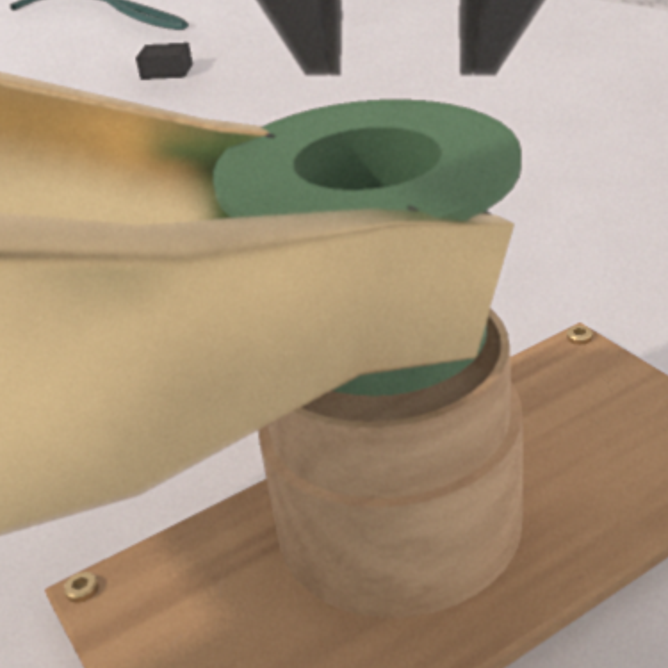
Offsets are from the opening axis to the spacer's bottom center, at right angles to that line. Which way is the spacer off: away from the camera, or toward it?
away
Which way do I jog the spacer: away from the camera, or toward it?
toward
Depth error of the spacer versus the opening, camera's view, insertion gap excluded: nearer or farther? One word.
farther
